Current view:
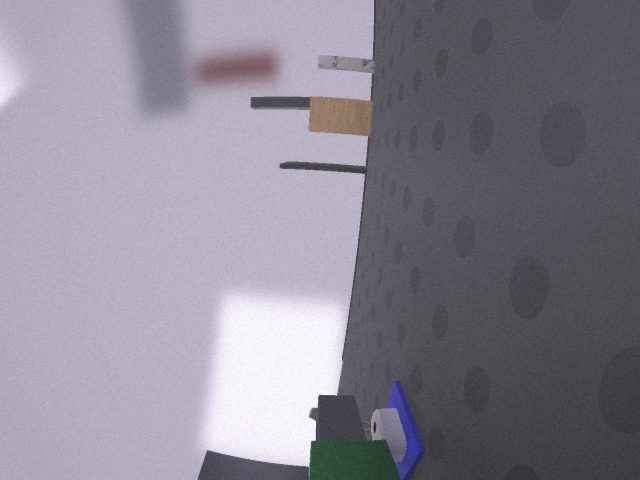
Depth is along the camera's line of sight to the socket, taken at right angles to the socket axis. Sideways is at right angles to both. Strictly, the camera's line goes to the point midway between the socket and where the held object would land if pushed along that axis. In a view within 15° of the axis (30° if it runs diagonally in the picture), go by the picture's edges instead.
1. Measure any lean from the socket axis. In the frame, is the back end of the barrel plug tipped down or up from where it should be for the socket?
up
